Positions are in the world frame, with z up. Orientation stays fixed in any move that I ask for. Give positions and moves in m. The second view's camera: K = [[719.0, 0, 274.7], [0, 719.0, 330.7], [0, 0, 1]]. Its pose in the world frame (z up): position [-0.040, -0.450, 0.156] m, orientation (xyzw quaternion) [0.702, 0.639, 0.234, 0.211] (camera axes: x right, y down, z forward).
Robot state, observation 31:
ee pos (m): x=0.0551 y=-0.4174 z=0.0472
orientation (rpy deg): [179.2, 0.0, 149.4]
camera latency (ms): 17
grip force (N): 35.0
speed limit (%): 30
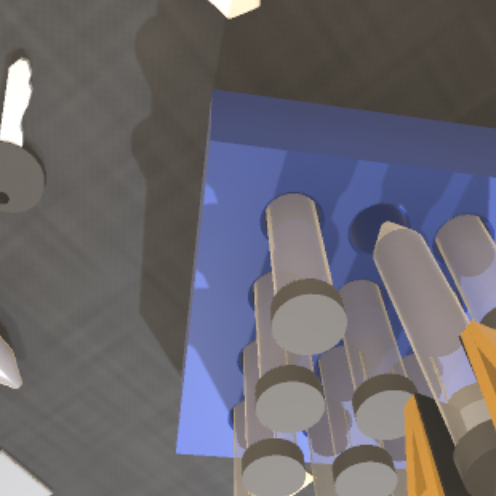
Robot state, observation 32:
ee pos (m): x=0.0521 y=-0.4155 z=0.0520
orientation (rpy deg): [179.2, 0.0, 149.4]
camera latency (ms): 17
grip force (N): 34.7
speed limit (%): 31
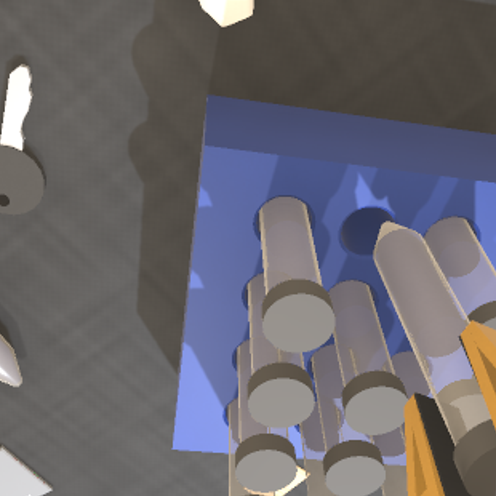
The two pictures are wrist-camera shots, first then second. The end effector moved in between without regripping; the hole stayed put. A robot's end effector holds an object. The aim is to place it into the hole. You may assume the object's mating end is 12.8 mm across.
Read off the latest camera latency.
17 ms

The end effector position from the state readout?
x=0.0521 y=-0.4155 z=0.0520
